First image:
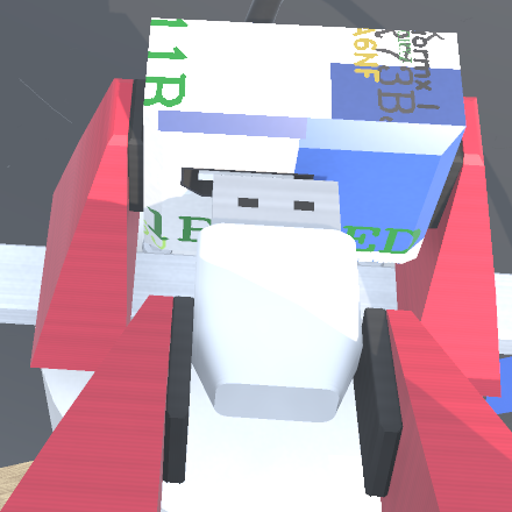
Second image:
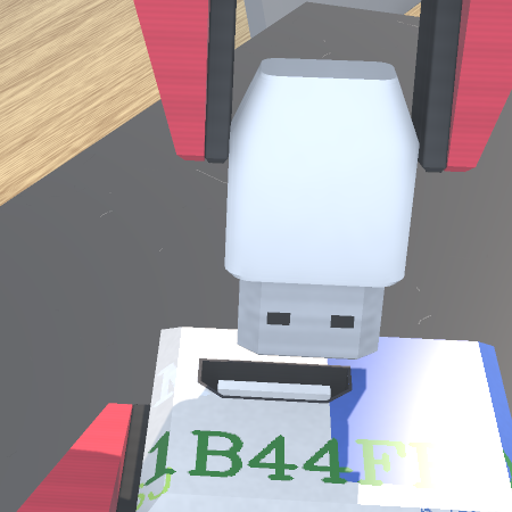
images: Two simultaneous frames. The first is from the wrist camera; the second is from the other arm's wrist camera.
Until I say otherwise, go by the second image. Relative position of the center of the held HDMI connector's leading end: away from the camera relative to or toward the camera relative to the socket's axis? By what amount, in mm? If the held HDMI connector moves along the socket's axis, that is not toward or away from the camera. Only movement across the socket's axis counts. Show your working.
The second image: tip at (306, 347), socket at (274, 381)
The first image: tip at (274, 189), socket at (245, 184)
Let g be the gap along the axis, d the offset away from the second image's camera, and s the offset to the right in the second image
s ≈ 2.9 mm
In the second image it looks 3.6 mm out along the axis: 0.76 g + 0.65 d - 0.01 s = 3.6
In the first image it looks 0.5 mm out along the axis: 0.83 g - 0.55 d + 0.06 s = 0.5
Solving: g = 2.3 mm, d = 2.9 mm
So: 2.9 mm away
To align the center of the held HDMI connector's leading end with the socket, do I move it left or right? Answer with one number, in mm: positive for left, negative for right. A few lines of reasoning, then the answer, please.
Tip at (306, 347), socket at (274, 381)
Gap along the axis ≈ 2.3 mm
Pushed straight in, it lands at (305, 365)
Its miss has a component of 29.2 px right
Scale that way ≈ 10.0 px/mm
Offset = 29.2 / 10.0 = 2.9 mm
So: +2.9
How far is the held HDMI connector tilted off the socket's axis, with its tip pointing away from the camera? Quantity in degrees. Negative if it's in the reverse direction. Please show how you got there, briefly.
Tip at (306, 347)
20 mm back along its center line: (321, 158)
If it were straight, that would be at (322, 173)
The difference has a component of 17.5 px away from the camera
At about 5.42 px/mm, that's 17.5 / 5.42 = 3.2 mm
Its tail end leans asin(3.2 / 20) = 9° that way, so its tip points toward the camera
So: -9
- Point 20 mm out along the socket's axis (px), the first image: (241, 338)
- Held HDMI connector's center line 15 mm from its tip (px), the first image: (274, 293)
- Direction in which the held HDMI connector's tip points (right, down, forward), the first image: [0.07, -0.72, 0.69]
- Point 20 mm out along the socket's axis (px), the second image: (286, 210)
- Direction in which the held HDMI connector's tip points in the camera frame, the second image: [-0.02, 0.90, 0.44]
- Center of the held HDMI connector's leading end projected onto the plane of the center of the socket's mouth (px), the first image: (274, 173)
